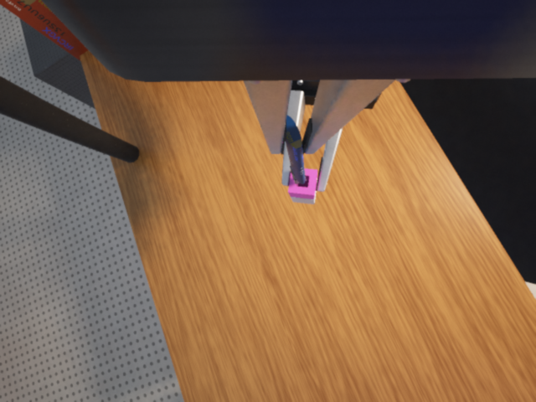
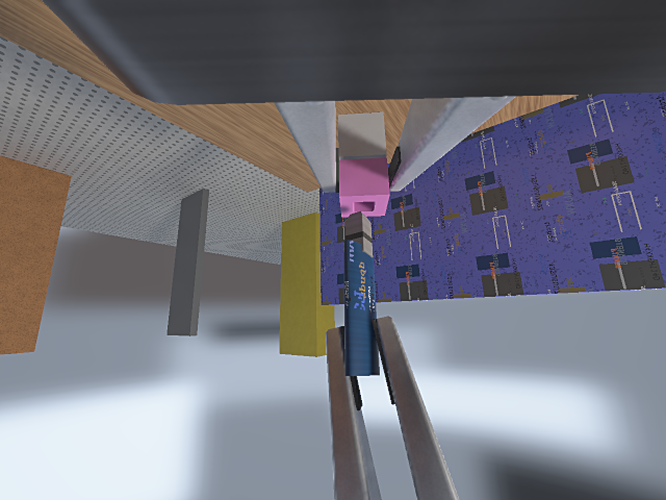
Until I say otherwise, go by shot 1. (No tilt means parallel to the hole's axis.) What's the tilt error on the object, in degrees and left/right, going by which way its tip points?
1.6° left
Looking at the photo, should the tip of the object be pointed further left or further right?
It should be pointed further right.
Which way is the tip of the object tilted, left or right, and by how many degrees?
Left, 1.6 degrees
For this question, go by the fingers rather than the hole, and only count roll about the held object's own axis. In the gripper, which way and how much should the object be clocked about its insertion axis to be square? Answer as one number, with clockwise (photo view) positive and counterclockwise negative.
18.4°
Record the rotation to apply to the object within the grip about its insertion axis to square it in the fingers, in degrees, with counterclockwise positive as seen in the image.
-18.4°
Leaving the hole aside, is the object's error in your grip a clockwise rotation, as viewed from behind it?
No
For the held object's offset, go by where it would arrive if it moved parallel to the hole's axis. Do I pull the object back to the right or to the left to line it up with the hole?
right
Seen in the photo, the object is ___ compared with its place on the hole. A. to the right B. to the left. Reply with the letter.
B
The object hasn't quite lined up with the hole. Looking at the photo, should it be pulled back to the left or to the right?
It should be pulled back to the right.
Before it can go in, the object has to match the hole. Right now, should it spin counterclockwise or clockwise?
clockwise
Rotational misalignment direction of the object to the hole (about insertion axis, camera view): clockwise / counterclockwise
counterclockwise
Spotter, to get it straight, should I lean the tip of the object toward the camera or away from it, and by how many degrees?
Away from the camera, 5.5°
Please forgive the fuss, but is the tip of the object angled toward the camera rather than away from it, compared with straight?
Yes
